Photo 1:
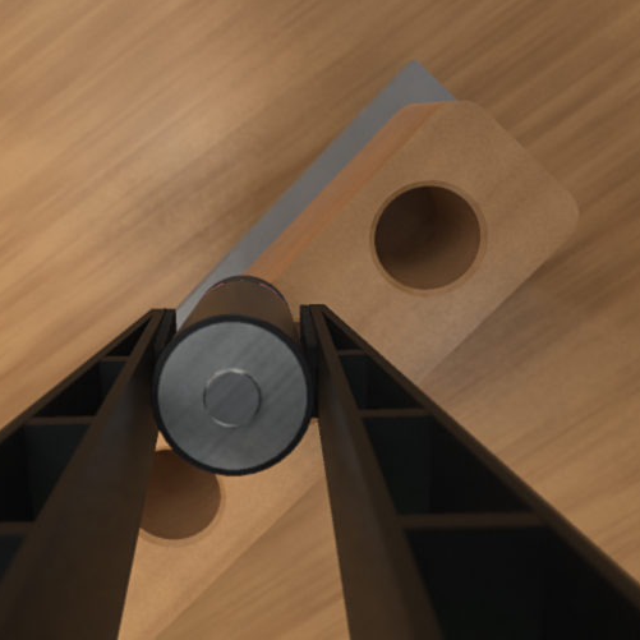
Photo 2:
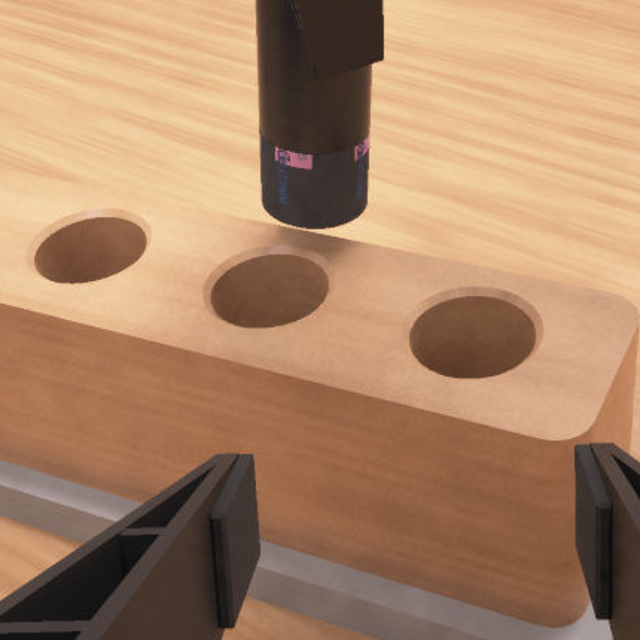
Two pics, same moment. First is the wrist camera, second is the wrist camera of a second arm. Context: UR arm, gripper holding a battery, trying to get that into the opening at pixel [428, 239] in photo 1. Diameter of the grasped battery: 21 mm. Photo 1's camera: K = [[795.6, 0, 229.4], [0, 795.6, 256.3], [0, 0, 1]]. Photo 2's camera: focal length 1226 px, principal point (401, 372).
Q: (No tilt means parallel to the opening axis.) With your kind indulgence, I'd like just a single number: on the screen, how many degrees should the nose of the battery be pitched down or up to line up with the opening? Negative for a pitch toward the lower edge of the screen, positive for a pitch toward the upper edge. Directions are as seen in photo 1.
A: +7°

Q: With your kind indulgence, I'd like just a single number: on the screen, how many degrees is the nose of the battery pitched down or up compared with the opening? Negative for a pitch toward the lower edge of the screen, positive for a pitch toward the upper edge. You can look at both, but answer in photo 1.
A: -7°

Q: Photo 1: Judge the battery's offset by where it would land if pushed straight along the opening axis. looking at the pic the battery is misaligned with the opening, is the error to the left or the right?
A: to the left

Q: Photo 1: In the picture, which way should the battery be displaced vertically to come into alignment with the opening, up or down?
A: Up
